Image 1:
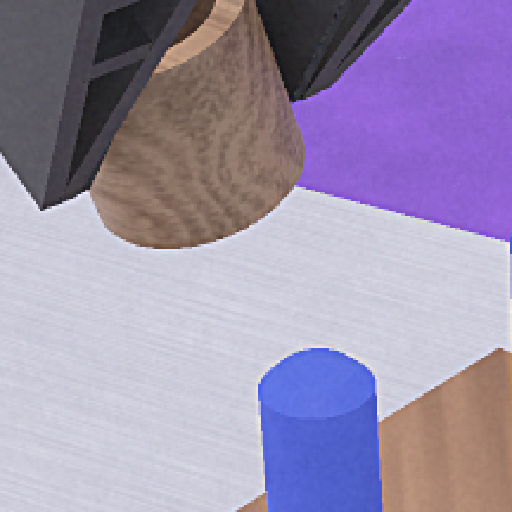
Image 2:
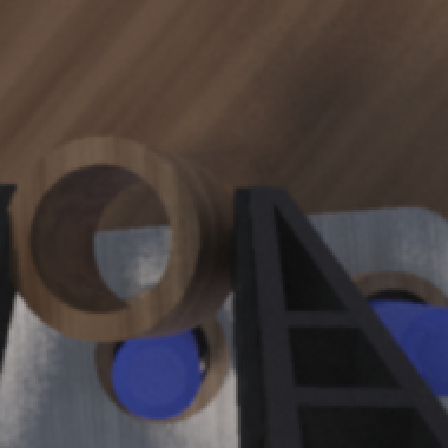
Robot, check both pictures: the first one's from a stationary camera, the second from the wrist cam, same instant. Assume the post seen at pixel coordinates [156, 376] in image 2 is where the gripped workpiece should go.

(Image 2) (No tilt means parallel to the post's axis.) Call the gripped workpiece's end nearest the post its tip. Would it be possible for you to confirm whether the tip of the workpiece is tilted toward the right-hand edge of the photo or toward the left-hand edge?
It is tilted toward the right-hand edge.
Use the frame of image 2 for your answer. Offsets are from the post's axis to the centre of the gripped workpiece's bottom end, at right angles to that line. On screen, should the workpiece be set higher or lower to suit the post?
lower
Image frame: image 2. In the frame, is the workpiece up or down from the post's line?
It's up from the line in the frame.
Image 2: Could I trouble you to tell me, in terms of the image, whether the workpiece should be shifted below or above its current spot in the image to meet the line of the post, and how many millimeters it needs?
Below, 16.7 mm
